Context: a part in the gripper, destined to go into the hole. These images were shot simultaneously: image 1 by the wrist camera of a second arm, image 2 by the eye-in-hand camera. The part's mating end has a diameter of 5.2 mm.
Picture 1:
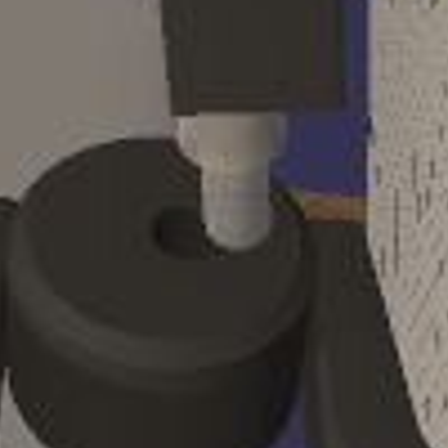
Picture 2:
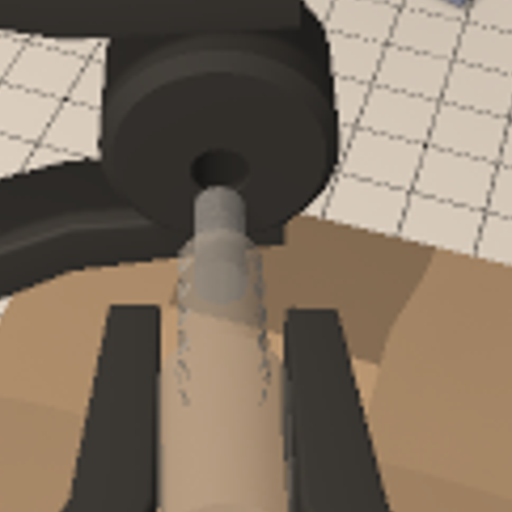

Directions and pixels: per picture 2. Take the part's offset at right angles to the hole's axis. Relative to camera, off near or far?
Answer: Far
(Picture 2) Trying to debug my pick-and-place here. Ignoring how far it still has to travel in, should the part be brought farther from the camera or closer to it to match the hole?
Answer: Closer
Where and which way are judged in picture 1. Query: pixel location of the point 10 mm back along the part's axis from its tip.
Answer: [232, 132]
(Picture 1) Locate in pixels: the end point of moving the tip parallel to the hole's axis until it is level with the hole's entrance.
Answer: [237, 234]
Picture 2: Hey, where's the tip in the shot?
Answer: [218, 206]
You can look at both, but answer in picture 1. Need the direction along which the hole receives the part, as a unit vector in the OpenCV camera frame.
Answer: [-0.03, 0.83, 0.56]
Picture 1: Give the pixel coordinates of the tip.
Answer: [238, 225]
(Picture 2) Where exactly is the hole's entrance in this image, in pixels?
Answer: [220, 172]
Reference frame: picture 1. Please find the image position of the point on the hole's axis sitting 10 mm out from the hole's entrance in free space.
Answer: [197, 138]
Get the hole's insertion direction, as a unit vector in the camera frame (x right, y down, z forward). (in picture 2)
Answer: [0.04, -0.56, 0.83]
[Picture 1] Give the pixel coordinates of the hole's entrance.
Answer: [189, 230]
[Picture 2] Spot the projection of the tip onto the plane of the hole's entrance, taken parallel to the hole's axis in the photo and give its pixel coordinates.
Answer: [218, 200]
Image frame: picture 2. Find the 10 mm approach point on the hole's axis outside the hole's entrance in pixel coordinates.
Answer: [221, 239]
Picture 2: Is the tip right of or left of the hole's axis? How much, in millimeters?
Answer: left, 0.2 mm
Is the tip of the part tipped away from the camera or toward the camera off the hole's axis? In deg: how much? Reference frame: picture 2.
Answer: away, 7°
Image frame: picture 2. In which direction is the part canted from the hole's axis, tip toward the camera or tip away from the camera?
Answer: away
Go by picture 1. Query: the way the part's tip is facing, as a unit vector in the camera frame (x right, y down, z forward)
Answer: [0.10, 0.83, 0.55]
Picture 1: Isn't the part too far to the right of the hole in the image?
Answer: Yes
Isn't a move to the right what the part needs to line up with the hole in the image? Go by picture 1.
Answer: No
